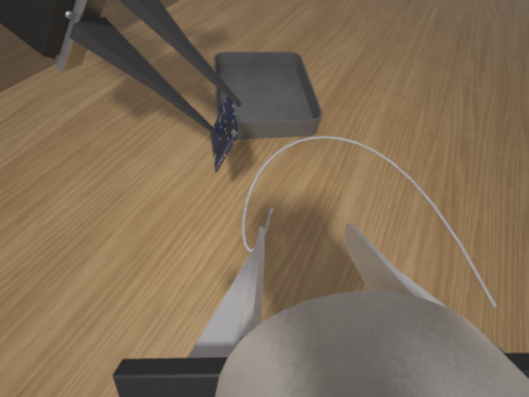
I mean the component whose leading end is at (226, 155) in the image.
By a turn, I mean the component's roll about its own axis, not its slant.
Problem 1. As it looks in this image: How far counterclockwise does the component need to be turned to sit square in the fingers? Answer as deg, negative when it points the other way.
-15.1
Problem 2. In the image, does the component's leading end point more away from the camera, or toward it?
toward
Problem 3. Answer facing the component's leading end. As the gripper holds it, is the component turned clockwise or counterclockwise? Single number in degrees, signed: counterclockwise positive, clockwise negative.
15.1
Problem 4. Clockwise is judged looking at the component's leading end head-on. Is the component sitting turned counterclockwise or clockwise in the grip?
counterclockwise
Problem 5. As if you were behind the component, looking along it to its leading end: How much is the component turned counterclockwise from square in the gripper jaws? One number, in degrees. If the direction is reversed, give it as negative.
-15.1
